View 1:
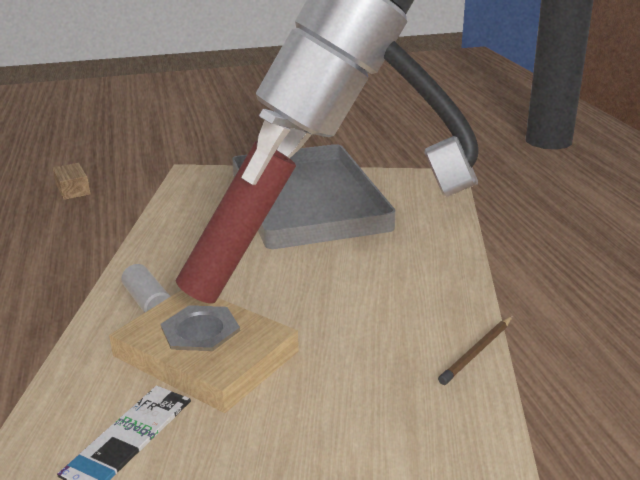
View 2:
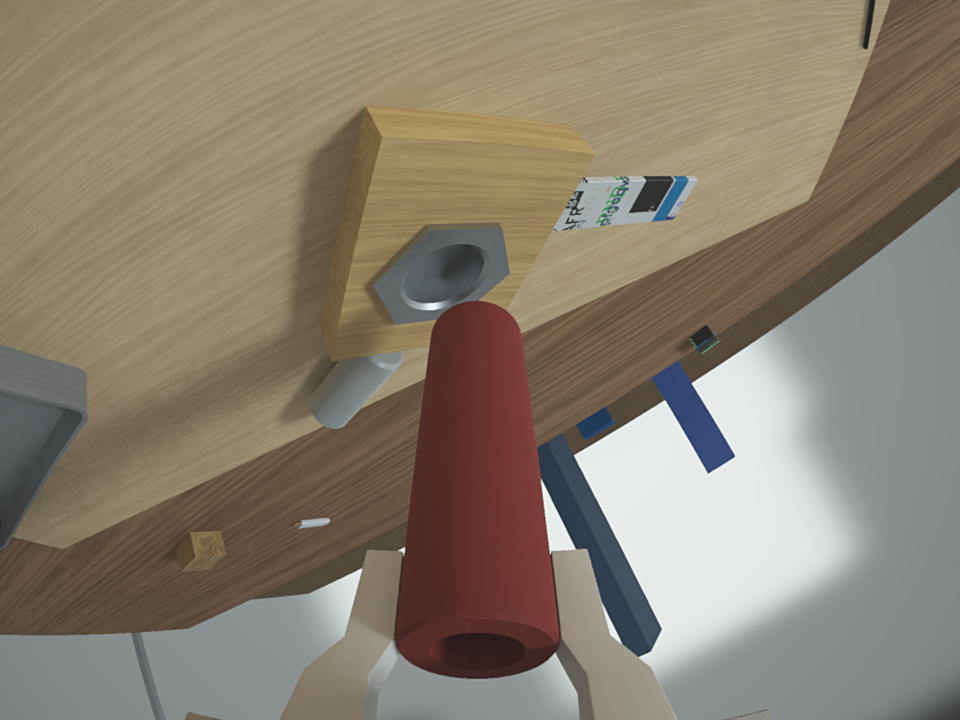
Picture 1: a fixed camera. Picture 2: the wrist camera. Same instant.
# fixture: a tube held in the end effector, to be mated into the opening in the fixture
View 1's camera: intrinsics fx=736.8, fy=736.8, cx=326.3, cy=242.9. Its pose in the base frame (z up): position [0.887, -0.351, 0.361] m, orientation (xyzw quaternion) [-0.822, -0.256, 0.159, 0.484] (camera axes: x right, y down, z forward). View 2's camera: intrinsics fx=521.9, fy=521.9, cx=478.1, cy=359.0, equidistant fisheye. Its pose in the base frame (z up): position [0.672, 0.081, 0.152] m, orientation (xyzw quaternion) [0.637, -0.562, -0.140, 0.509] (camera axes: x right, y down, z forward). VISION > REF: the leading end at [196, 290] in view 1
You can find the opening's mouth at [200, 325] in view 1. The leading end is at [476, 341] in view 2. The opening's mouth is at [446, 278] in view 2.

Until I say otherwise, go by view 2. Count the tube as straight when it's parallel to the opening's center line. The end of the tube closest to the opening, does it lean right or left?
It leans right.
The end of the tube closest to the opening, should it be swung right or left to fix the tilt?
It should be swung left.
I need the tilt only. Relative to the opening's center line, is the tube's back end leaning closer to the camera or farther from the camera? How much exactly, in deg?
closer, 32°
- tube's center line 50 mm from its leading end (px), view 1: [227, 236]
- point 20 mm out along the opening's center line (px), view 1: [197, 304]
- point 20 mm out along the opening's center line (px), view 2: [464, 315]
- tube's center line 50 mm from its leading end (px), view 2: [476, 427]
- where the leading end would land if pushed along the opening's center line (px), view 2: [445, 279]
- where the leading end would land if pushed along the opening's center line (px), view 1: [200, 325]
